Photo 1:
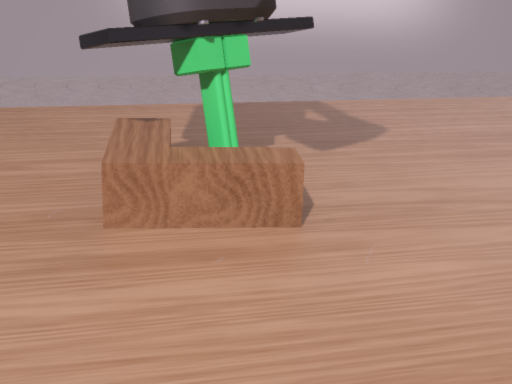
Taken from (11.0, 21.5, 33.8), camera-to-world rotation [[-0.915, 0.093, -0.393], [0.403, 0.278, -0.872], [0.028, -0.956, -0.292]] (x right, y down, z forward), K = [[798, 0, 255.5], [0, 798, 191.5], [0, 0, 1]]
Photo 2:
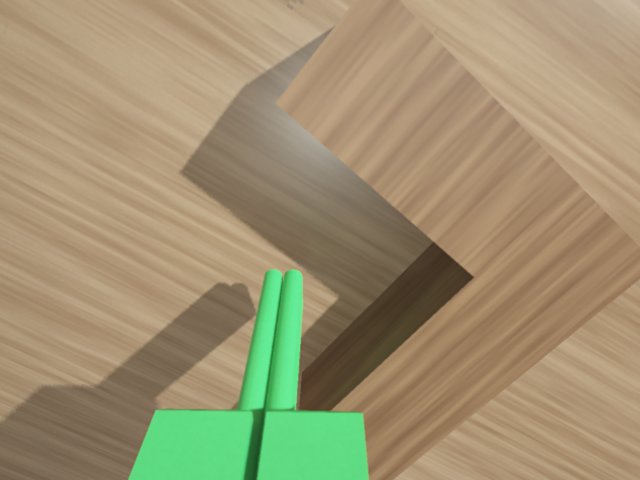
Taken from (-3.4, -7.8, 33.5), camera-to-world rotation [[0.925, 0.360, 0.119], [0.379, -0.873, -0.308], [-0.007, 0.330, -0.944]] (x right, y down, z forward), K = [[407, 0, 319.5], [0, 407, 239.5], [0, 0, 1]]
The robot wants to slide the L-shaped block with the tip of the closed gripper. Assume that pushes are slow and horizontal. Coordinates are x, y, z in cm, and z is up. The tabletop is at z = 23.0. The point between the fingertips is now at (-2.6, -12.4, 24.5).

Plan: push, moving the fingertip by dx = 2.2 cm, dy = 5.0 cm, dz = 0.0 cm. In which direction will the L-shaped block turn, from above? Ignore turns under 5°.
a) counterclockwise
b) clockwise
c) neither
b

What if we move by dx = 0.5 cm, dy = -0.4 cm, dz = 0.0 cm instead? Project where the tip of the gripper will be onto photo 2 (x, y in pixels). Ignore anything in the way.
(296, 310)

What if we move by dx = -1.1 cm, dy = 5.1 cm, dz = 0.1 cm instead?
(320, 62)

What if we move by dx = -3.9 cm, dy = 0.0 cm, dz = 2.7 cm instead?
(57, 281)
